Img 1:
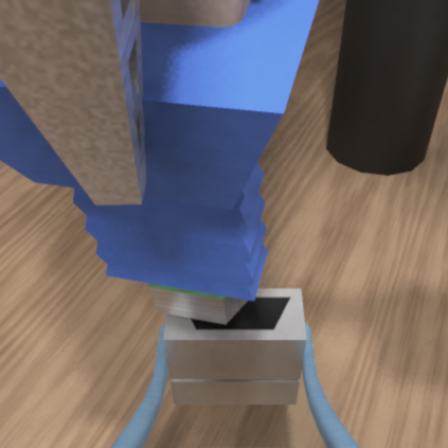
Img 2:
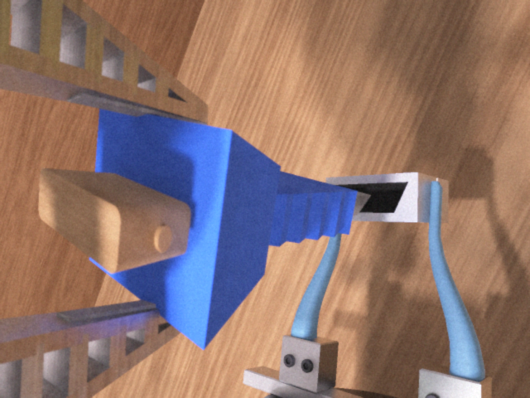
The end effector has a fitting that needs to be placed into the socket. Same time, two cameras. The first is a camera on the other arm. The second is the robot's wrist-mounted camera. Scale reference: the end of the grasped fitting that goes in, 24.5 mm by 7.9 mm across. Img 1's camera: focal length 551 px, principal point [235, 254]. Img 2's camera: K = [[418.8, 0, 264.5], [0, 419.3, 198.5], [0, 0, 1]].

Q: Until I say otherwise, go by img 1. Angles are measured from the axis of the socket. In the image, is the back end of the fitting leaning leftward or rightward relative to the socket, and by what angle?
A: Leftward, 5°
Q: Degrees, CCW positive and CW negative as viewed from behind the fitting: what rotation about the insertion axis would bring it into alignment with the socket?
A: 14°
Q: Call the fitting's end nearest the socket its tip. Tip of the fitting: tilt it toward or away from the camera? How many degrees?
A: Toward, 5°
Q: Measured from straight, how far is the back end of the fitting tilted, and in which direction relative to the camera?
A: 5°, toward the camera
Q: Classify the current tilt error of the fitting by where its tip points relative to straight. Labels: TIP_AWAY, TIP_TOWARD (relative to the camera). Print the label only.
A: TIP_AWAY
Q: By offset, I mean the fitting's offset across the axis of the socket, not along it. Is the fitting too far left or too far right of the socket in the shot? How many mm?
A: Left, 9.1 mm
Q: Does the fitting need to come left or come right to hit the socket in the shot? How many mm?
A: Right, 9.1 mm
